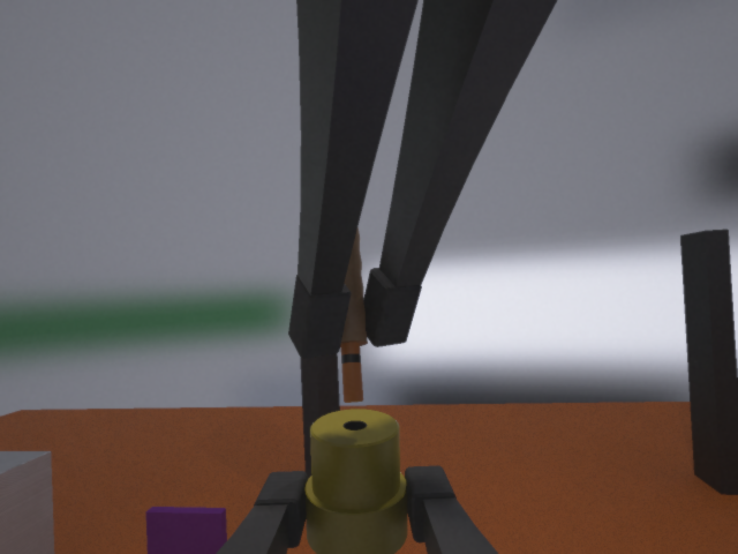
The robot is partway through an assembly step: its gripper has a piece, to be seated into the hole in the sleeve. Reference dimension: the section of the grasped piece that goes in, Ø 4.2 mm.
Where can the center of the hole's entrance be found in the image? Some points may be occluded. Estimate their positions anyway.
(354, 425)
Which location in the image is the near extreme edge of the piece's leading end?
(353, 400)
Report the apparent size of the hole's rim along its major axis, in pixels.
22
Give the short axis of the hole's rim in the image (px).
9
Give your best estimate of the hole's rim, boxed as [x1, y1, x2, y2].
[343, 420, 366, 430]
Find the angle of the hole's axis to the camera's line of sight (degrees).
67
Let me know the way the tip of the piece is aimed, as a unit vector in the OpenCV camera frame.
[0.07, 0.94, -0.32]
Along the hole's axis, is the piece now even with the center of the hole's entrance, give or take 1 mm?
no
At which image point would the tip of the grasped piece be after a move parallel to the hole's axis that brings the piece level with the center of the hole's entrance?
(354, 428)
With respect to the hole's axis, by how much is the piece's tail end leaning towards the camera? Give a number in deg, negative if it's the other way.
-25
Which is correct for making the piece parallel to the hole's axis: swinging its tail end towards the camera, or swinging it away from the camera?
towards
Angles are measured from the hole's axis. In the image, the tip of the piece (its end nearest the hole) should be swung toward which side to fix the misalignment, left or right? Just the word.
left
